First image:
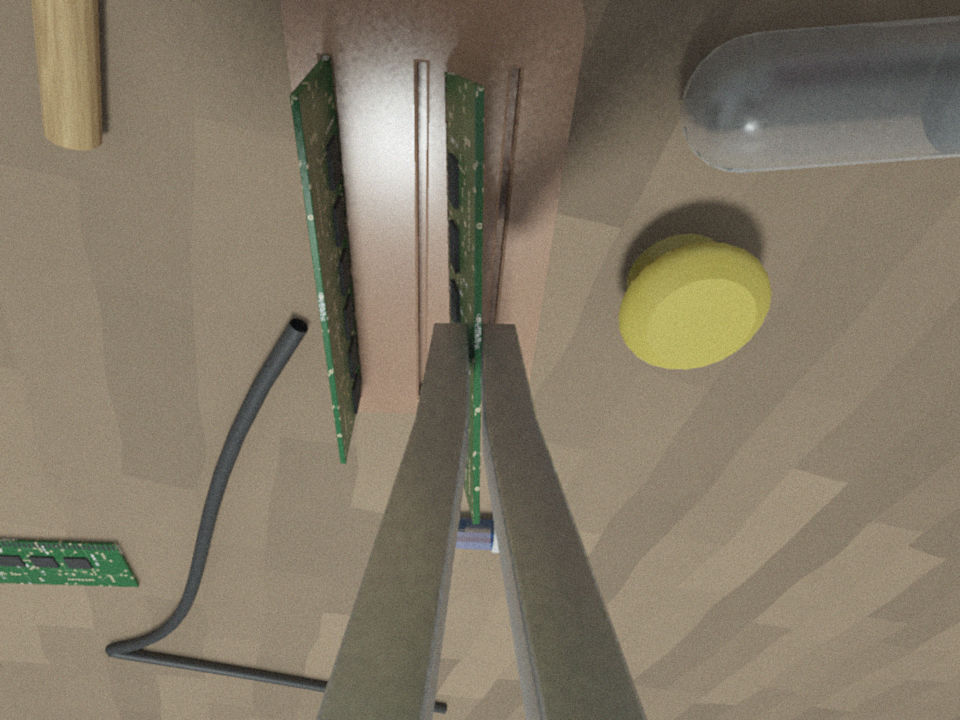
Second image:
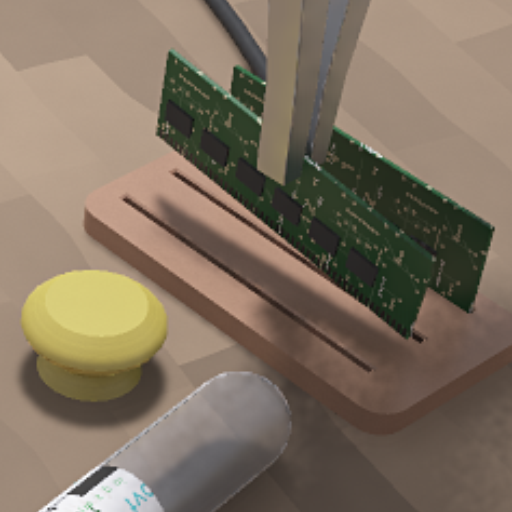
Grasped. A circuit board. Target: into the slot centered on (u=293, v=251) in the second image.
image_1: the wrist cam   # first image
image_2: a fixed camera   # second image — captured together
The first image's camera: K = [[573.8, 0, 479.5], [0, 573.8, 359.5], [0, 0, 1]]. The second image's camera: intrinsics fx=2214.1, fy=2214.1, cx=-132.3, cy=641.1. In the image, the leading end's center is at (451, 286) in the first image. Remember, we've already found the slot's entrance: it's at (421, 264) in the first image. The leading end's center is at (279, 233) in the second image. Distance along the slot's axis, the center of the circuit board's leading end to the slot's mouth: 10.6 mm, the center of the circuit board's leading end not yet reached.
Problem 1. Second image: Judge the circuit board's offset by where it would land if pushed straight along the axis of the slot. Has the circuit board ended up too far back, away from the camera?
No
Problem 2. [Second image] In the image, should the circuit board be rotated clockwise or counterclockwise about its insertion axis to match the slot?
clockwise
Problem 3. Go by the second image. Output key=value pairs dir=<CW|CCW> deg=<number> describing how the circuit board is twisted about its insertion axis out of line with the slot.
dir=CCW deg=2
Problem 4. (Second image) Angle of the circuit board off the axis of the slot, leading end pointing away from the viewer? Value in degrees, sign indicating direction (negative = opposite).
14
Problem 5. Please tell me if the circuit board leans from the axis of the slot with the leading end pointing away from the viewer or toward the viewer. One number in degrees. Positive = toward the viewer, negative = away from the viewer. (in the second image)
-14
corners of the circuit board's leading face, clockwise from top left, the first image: (444, 84), (451, 84), (456, 431), (451, 432)
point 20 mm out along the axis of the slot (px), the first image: (416, 306)
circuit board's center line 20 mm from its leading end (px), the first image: (465, 320)
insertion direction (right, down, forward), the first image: [-0.02, -0.64, 0.77]
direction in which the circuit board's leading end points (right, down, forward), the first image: [-0.20, -0.50, 0.85]
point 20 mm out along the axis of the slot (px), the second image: (304, 194)
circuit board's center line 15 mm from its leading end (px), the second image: (287, 198)
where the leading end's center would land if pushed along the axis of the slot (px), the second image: (273, 263)
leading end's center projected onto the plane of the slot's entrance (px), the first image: (452, 264)
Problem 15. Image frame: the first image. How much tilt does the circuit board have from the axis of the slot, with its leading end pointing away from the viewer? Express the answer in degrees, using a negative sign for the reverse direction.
10
